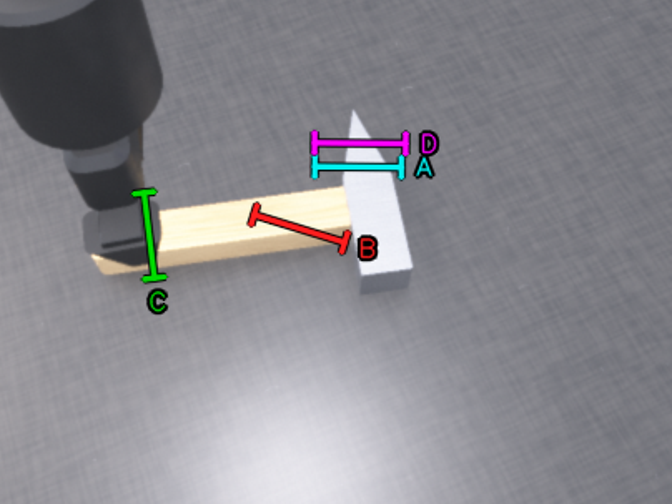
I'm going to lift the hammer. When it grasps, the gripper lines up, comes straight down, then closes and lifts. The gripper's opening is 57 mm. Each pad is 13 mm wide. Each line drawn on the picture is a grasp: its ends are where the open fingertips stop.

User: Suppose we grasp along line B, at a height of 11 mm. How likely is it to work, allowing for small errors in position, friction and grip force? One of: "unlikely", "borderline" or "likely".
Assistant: unlikely
